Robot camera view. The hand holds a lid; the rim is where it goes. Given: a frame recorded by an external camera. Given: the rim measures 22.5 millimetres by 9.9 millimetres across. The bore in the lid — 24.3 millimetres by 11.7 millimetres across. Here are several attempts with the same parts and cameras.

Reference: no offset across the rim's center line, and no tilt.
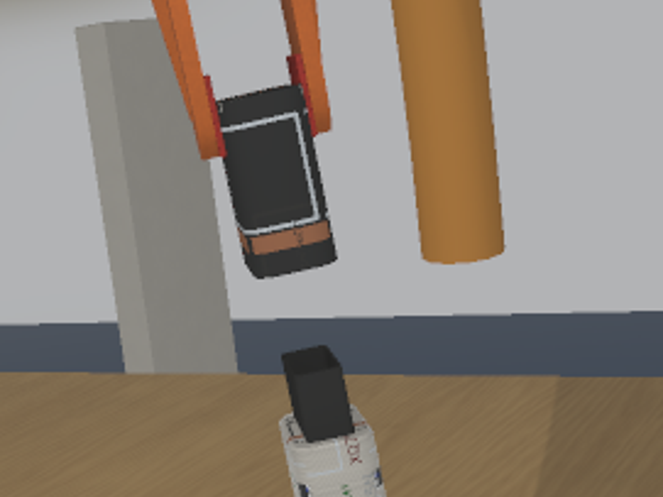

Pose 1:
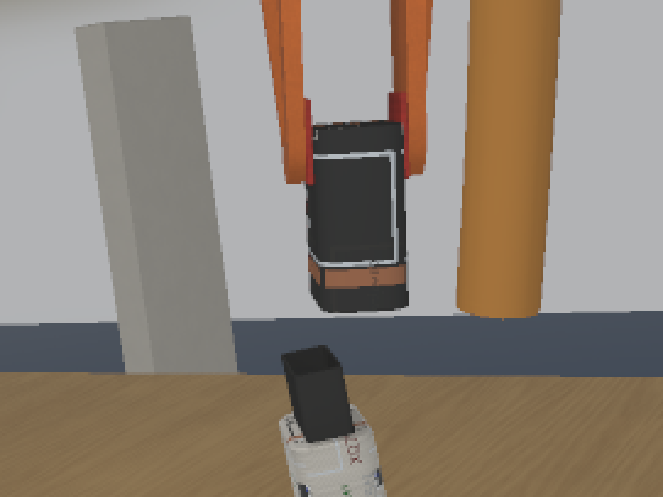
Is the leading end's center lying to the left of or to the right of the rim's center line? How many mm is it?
right, 12 mm
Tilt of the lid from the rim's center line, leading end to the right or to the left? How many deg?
left, 9°
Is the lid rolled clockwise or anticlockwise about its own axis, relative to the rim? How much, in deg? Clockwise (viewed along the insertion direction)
clockwise, 2°
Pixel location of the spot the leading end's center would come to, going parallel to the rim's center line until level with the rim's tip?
(368, 354)

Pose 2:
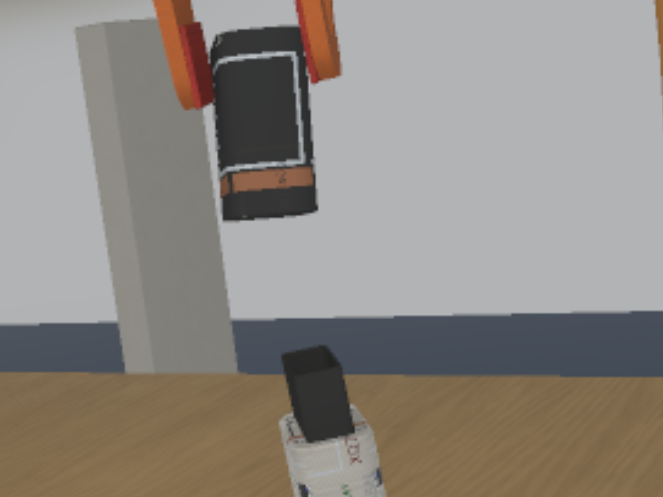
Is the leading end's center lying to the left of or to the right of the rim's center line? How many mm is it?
left, 2 mm
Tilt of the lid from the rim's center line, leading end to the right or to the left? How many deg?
left, 7°
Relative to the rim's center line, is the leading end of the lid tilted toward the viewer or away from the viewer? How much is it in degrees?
toward, 8°
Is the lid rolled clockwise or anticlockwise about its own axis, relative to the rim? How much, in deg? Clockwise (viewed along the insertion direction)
anticlockwise, 1°
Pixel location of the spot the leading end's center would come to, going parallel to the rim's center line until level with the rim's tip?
(300, 369)

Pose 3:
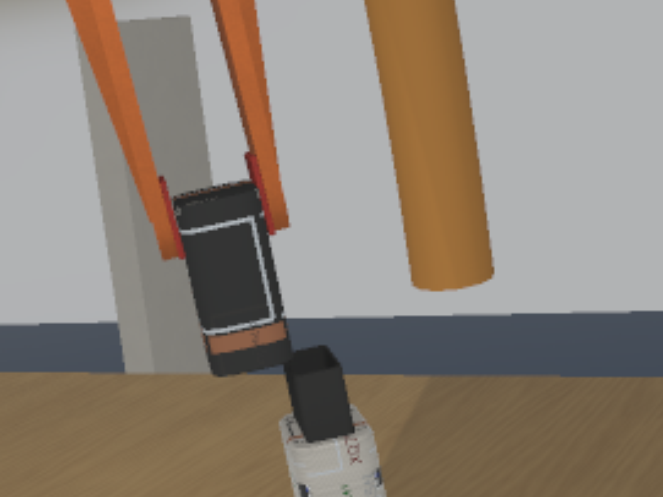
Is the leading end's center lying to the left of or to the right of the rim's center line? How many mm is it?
left, 12 mm
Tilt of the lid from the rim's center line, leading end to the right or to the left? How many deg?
0°
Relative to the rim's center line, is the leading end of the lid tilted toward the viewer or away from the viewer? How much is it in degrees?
0°
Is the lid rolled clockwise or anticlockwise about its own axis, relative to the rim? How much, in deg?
0°
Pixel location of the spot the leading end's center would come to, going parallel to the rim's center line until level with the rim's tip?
(251, 371)
